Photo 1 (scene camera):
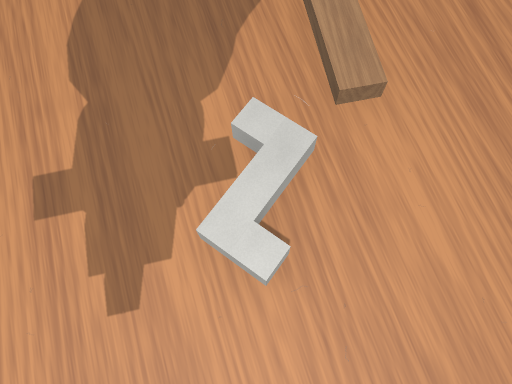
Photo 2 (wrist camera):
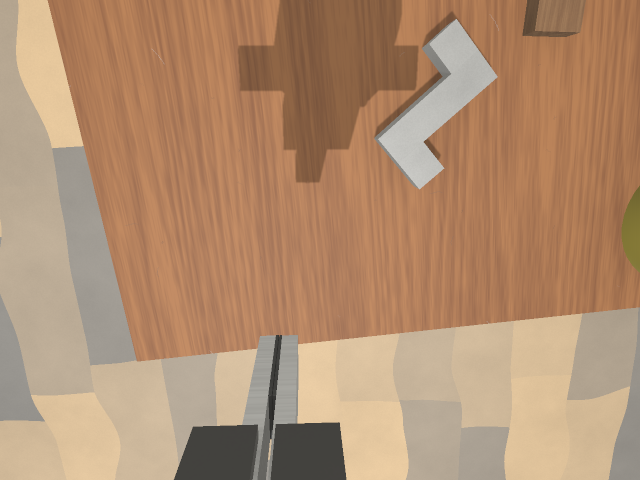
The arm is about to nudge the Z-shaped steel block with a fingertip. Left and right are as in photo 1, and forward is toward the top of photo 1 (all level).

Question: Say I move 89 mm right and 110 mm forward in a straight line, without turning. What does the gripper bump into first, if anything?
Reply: Nothing
